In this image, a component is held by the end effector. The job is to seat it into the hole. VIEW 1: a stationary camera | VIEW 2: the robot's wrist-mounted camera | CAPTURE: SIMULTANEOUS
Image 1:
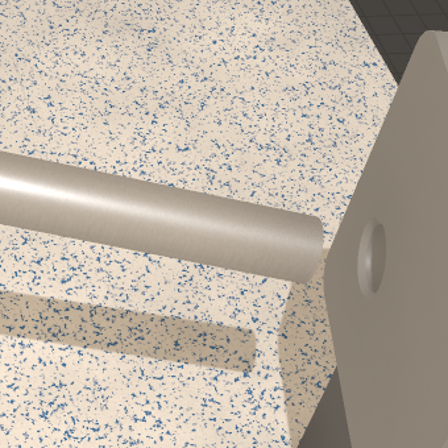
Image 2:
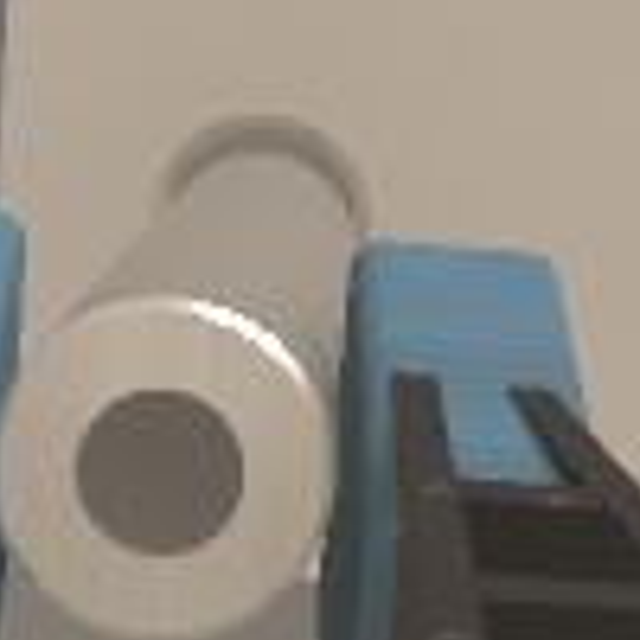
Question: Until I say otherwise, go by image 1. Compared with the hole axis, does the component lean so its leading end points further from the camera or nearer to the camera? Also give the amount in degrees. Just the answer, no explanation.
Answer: Further, 4.8°
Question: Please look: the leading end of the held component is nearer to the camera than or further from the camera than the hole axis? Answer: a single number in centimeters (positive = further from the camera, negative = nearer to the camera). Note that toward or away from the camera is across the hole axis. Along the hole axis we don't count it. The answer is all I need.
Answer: -0.06
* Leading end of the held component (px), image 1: [309, 250]
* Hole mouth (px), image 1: [371, 257]
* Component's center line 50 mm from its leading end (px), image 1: [66, 200]
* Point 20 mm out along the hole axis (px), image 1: [273, 249]
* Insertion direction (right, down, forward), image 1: [0.99, 0.08, 0.08]
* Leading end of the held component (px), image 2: [258, 249]
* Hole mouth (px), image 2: [260, 222]
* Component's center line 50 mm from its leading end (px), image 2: [227, 320]
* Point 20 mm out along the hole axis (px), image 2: [254, 283]
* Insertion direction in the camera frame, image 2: [0.04, -0.29, 0.96]
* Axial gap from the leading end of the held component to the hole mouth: 1.30 cm
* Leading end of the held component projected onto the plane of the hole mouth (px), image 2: [261, 211]
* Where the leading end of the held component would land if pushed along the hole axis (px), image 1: [372, 255]
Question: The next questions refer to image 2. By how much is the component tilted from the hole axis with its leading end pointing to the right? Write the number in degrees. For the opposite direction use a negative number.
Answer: 0.9
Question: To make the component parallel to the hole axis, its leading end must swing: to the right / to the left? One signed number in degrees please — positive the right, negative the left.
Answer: -0.9
